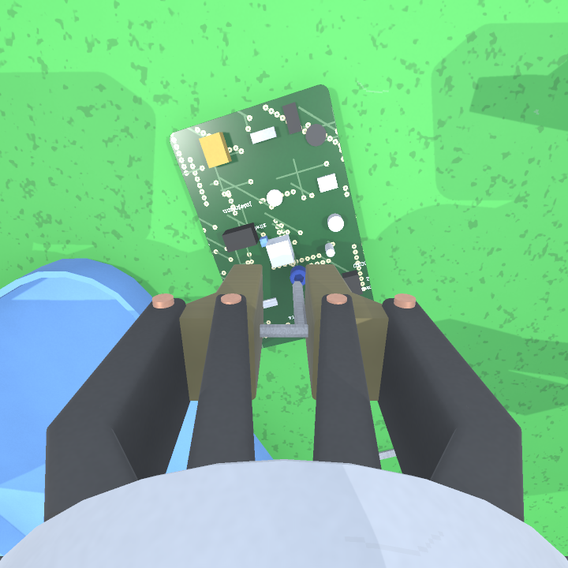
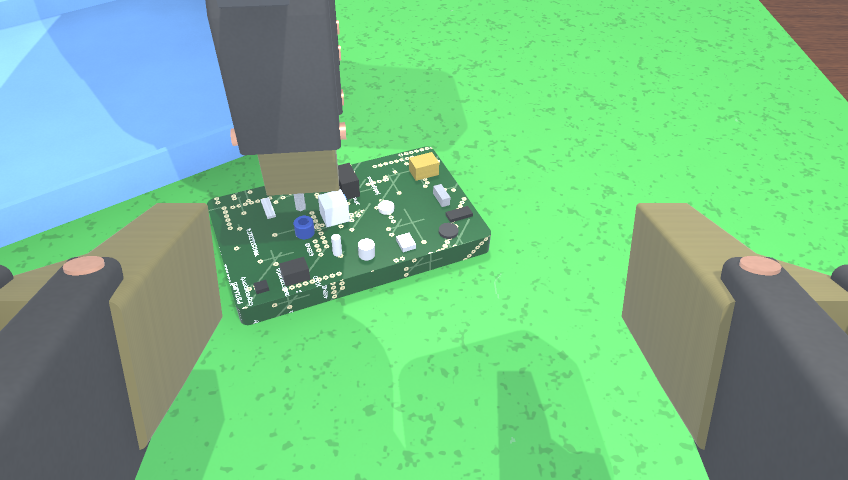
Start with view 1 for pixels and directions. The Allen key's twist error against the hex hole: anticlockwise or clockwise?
The twist error is clockwise.

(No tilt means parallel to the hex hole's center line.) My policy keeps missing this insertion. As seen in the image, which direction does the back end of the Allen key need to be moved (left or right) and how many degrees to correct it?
Left, 2 degrees

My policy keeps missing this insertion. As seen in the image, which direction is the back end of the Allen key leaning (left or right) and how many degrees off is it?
Right, 2 degrees
